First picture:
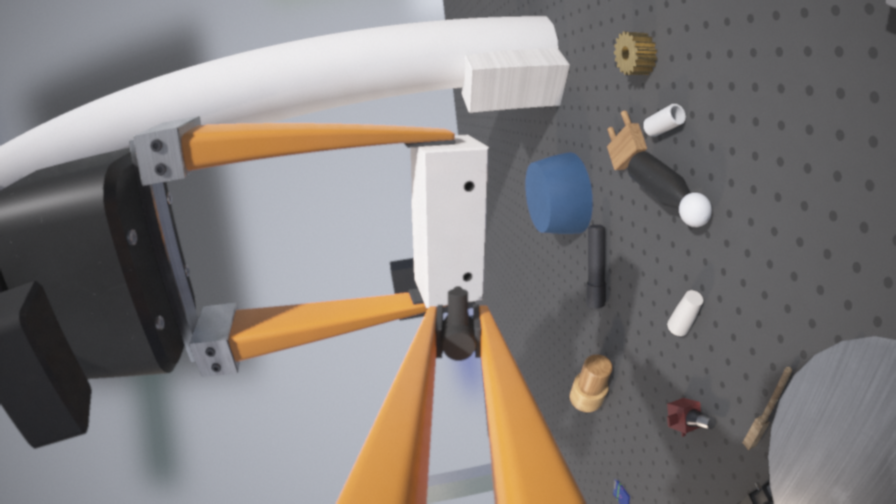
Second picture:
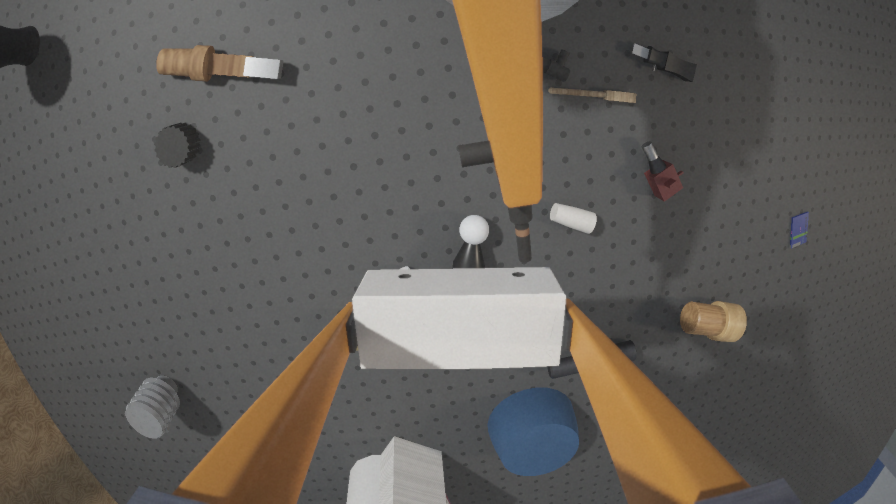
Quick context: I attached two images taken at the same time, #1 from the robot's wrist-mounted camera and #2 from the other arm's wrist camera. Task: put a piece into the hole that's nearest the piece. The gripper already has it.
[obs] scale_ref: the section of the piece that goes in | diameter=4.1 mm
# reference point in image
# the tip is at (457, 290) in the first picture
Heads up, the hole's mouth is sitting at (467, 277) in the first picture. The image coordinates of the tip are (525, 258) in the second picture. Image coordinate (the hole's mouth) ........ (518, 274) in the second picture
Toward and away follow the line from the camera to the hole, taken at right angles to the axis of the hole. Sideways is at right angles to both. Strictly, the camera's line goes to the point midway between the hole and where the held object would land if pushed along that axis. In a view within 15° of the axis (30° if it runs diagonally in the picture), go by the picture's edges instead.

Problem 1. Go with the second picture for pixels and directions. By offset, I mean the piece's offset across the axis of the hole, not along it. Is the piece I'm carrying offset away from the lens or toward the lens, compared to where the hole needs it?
It's offset toward the lens.
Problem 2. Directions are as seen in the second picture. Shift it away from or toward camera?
Away
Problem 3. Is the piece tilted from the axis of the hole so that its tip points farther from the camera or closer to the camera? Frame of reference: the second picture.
Farther
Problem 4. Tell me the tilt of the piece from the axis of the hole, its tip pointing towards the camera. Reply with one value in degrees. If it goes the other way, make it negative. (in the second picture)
-16.9
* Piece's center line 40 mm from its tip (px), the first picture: (458, 341)
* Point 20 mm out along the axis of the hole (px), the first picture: (484, 303)
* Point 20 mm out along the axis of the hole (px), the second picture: (520, 214)
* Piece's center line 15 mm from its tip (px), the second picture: (520, 216)
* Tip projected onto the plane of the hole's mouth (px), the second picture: (524, 281)
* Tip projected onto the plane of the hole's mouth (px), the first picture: (452, 281)
